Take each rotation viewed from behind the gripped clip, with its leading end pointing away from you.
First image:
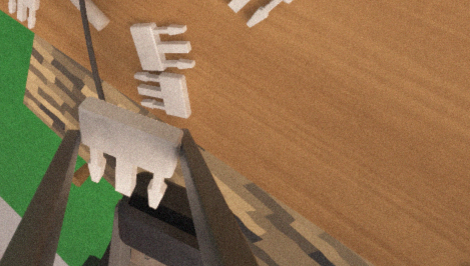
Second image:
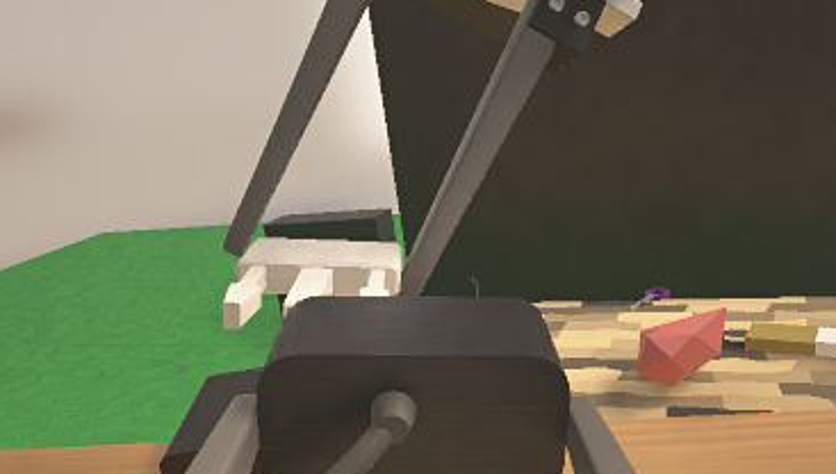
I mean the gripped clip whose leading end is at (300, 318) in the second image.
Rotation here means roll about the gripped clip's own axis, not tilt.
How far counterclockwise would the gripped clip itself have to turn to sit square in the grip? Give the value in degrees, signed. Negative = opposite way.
25
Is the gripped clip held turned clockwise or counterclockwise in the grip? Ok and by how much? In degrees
clockwise, 25°
